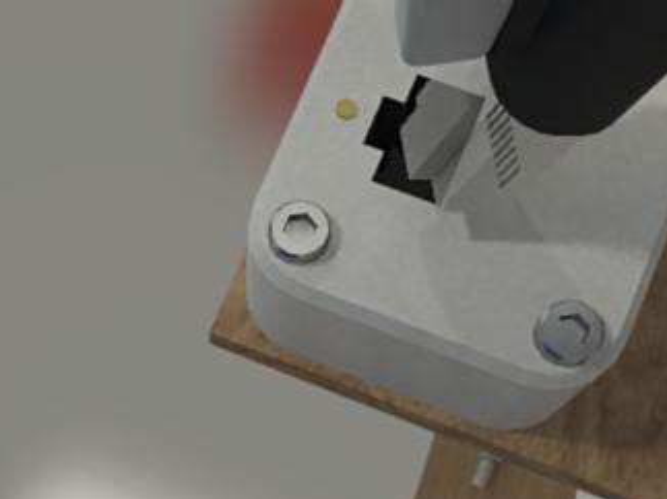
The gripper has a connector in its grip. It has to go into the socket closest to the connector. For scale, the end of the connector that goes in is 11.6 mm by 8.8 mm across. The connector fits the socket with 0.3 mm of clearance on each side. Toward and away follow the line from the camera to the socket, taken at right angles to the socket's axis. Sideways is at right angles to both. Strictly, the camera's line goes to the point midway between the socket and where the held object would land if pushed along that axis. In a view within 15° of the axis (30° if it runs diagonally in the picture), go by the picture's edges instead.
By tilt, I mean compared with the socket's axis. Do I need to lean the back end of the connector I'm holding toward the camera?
Yes.
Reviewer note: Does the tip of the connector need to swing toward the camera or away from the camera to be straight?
The tip needs to swing 9° away from the camera.
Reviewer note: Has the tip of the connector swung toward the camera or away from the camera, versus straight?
The tip has swung 9° toward the camera.
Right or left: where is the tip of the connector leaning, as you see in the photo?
left
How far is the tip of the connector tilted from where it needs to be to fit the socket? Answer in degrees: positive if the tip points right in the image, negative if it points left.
-13°
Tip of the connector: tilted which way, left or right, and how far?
13° to the left
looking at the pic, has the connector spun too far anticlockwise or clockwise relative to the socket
anticlockwise
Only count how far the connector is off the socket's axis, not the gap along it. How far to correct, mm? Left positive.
3.1 mm
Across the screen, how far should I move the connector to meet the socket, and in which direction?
3.1 mm to the left
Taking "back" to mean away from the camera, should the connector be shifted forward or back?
back
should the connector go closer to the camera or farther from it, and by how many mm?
farther from the camera, 2.7 mm
